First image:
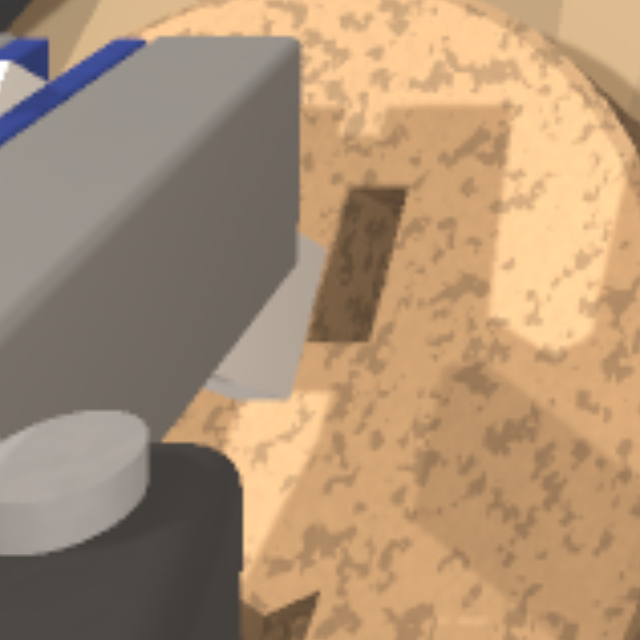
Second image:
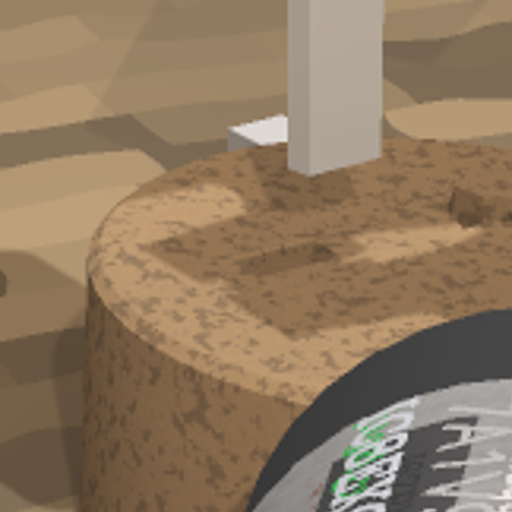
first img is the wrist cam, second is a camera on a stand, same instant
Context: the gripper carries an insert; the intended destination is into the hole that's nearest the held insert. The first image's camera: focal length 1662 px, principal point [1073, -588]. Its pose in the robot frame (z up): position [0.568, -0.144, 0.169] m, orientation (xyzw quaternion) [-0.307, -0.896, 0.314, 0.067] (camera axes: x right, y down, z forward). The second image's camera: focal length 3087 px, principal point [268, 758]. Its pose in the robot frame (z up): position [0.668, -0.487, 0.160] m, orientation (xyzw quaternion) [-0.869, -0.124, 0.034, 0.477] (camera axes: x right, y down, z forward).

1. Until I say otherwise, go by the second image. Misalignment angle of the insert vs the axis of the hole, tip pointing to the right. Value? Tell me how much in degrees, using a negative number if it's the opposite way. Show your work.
Tip at [334, 162]
10 mm back along its center line: [335, 65]
If it were straight, that would be at [341, 67]
The difference has a component of 6.3 px to the left
At about 10.06 px/mm, that's 6.3 / 10.06 = 0.6 mm
Its rear end leans asin(0.6 / 10) = 3° that way, so its tip points to the right
Final answer: +3
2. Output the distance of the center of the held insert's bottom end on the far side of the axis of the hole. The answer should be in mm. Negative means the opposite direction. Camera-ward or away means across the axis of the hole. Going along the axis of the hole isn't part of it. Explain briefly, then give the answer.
The second image: tip at [334, 162], hole at [286, 257]
The first image: tip at [284, 323], hole at [357, 261]
Let g be the gap along the axis, d the offset away from the second image's camera, and s the offset to the right in the second image
s ≈ 4.1 mm
In the second image it looks 9.7 mm out along the axis: 0.92 g + 0.4 d = 9.7
In the first image it looks 2.4 mm out along the axis: 0.45 g - 0.84 d + 0.31 s = 2.4
Solving: g = 9.0 mm, d = 3.5 mm
Final answer: +3.5
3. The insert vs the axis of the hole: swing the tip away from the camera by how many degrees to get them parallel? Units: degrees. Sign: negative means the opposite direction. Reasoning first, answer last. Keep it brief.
If it were straight, the insert would be seen about 68° from end-on
It's seen about 72° from end-on
Its rear end leans 72 - 68 = 4° further from the camera, so its tip points nearer to the camera
Final answer: +4
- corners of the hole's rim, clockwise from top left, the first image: [349, 185], [407, 186], [367, 342], [306, 340]
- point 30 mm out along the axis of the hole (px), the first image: [158, 169]
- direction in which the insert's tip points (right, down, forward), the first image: [-0.02, 0.60, 0.80]
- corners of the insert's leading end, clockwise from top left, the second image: [287, 168], [358, 149], [380, 157], [309, 176]
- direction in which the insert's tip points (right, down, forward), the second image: [0.00, 0.88, 0.48]
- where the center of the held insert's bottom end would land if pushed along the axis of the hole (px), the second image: [328, 245]
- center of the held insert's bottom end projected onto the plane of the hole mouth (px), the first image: [338, 342]
